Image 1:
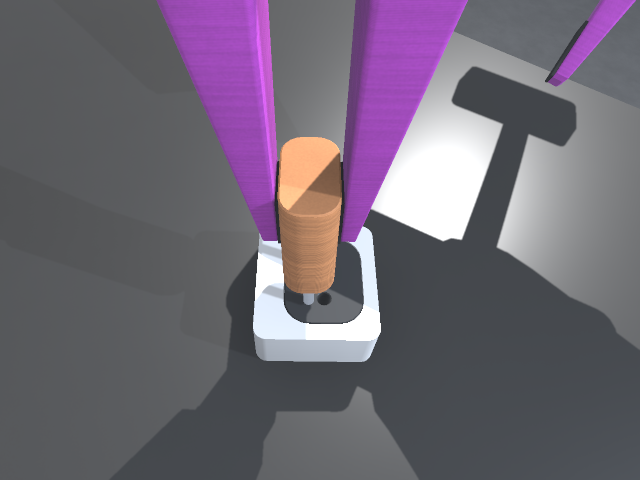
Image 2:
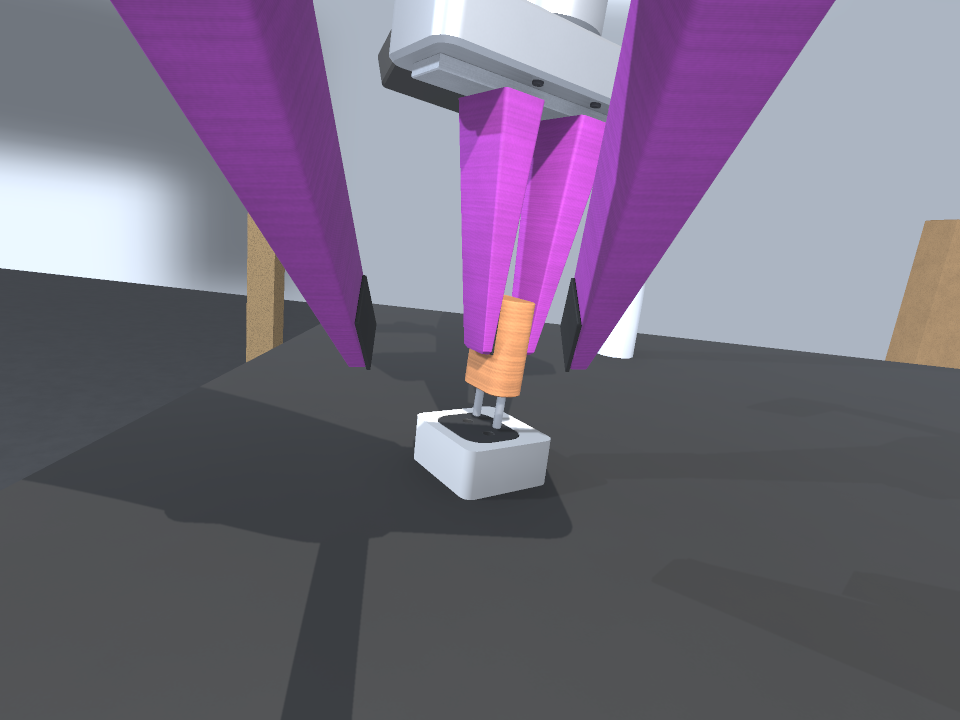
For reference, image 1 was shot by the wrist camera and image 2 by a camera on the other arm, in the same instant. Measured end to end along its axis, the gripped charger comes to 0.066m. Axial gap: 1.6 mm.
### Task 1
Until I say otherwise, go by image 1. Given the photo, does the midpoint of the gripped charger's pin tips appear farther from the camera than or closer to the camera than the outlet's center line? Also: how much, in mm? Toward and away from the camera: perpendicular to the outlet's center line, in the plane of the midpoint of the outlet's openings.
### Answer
Closer, 2.6 mm
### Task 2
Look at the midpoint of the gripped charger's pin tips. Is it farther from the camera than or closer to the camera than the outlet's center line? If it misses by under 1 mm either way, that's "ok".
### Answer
Closer
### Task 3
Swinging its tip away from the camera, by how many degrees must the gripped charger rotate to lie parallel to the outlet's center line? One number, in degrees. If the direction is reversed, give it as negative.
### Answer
0
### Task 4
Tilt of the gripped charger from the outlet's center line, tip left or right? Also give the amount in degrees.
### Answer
Right, 2°
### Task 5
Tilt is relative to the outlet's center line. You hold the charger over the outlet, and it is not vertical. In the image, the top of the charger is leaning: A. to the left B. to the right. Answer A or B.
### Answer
A
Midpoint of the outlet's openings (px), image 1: (323, 278)
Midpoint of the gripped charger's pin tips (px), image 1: (308, 280)
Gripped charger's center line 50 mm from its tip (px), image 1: (309, 205)
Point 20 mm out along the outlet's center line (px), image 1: (327, 253)
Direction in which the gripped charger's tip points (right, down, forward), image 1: [-0.02, 0.57, 0.82]
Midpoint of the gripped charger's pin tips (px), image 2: (486, 421)
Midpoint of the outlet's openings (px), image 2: (477, 426)
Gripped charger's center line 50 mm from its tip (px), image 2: (501, 328)
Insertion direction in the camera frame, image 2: [-0.11, 0.97, 0.23]
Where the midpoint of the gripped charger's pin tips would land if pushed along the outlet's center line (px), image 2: (485, 424)
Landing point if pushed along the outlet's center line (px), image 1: (308, 282)
